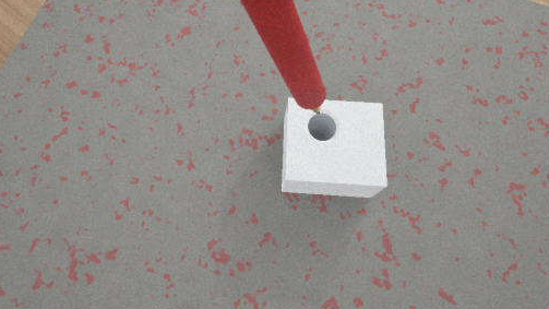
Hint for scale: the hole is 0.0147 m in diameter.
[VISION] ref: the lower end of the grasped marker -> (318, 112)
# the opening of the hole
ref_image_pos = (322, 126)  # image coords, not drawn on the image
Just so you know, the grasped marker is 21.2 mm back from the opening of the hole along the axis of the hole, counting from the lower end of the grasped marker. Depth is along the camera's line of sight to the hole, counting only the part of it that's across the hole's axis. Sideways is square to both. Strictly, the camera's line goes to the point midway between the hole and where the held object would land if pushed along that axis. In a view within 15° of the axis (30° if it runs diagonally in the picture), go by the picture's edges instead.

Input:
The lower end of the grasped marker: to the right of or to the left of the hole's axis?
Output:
Left

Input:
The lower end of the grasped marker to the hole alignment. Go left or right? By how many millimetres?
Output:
4.3 mm right

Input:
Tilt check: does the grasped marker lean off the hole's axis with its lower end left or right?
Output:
Right

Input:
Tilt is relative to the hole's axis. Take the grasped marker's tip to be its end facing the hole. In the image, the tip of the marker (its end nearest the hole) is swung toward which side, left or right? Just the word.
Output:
right

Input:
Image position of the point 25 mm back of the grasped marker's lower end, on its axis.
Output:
(310, 94)

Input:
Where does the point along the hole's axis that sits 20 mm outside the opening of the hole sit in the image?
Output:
(327, 114)

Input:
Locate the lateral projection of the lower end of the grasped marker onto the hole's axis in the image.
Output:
(328, 113)

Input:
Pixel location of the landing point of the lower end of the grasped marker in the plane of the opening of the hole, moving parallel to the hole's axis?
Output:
(313, 125)
